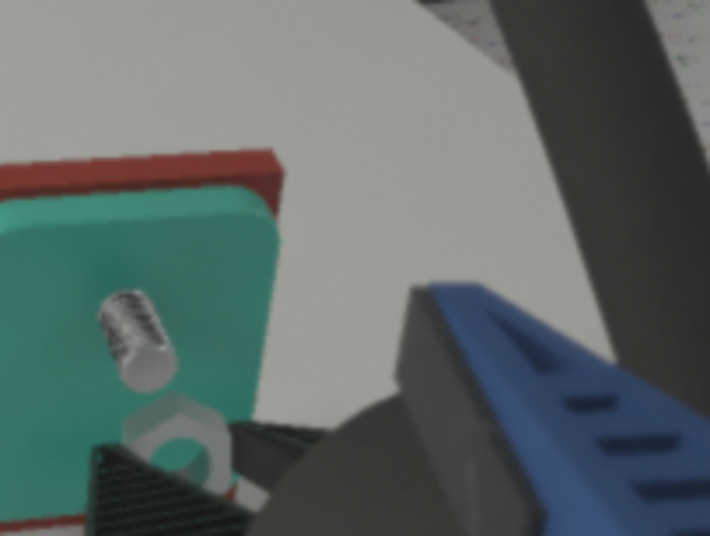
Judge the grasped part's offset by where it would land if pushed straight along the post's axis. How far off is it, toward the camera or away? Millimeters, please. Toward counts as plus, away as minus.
-3.8 mm
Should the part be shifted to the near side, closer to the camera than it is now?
Yes
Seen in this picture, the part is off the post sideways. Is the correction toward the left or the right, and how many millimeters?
Toward the right, 1.5 mm
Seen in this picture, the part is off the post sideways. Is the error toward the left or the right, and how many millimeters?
Toward the left, 1.5 mm
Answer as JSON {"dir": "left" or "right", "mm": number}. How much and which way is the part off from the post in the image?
{"dir": "left", "mm": 1.5}
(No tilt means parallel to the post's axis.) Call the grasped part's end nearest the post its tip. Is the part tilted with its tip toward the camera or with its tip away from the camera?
It's tilted 14.4° with its tip away from the camera.
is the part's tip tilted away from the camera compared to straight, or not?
yes
